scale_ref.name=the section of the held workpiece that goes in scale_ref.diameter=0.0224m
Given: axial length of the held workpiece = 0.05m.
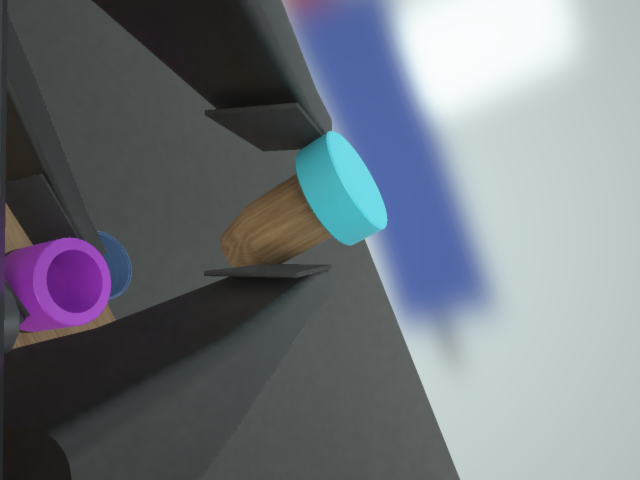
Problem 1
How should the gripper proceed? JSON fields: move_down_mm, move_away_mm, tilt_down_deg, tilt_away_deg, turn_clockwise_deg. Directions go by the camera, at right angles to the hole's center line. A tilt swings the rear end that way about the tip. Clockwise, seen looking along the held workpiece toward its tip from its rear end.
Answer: {"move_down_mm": -0.1, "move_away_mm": -6.4, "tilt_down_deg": 16, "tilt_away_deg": 7, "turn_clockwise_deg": 0}
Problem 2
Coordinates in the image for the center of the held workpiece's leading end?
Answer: (236, 250)
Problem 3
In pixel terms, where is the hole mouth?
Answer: (76, 281)
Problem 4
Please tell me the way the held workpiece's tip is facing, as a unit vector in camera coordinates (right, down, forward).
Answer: [-0.81, 0.44, 0.39]
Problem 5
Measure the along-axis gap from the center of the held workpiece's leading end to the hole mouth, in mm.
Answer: 64.4
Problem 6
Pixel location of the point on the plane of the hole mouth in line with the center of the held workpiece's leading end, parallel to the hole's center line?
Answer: (90, 278)
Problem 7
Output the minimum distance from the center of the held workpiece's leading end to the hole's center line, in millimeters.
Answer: 6.4
